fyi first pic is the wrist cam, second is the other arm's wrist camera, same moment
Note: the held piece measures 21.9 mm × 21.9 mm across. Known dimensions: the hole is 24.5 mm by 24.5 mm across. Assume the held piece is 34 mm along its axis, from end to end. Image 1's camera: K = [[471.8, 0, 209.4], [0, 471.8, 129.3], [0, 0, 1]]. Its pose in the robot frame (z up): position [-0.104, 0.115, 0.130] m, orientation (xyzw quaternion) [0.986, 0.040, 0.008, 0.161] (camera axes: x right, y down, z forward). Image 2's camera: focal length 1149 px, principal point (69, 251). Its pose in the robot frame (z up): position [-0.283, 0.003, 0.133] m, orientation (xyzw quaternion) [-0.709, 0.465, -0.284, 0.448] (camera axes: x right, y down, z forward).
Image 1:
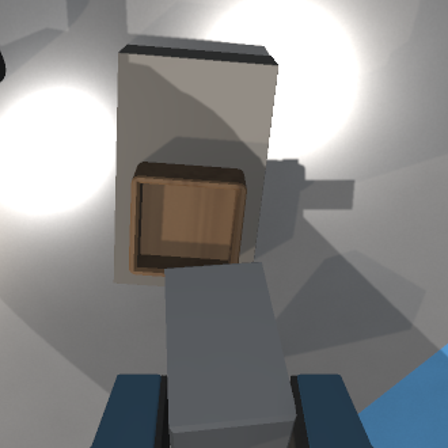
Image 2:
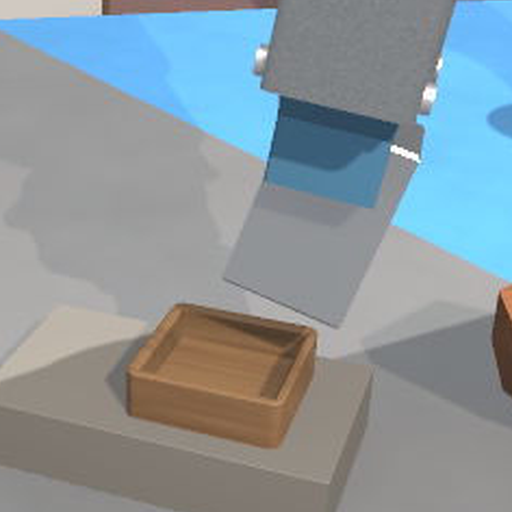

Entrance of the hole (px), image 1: (186, 231)
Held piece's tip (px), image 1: (212, 292)
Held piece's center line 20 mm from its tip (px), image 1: (222, 376)
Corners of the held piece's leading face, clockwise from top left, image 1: (167, 268), (258, 261), (251, 314), (170, 321)
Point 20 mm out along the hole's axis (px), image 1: (181, 279)
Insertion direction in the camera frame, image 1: [0.00, -0.32, 0.95]
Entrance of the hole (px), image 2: (224, 348)
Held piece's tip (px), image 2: (287, 283)
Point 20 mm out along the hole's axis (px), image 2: (229, 251)
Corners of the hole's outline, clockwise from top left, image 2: (183, 306), (306, 330), (272, 396), (138, 367)
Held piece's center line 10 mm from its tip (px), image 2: (309, 236)
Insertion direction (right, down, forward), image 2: [0.01, 0.90, 0.44]
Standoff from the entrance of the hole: 11.8 mm
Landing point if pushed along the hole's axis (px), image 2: (283, 339)
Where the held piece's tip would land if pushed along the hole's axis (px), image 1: (212, 263)
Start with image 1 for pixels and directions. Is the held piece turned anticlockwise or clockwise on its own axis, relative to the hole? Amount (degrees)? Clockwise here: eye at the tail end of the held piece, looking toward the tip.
5° anticlockwise
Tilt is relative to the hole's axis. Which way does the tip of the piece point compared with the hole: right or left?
Left
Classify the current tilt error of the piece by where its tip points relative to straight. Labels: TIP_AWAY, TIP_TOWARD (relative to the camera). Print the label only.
TIP_TOWARD
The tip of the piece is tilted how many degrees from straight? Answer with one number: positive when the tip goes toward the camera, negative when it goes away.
+17°
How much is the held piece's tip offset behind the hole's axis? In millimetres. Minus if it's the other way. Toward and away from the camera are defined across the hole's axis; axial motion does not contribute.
9.5
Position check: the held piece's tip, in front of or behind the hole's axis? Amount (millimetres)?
9.5 mm behind
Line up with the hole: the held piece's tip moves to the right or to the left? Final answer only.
Left
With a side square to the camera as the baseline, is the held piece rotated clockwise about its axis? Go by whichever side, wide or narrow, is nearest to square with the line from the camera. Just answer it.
Yes
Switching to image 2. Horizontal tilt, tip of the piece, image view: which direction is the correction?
Right
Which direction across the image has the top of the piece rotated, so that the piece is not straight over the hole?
Right
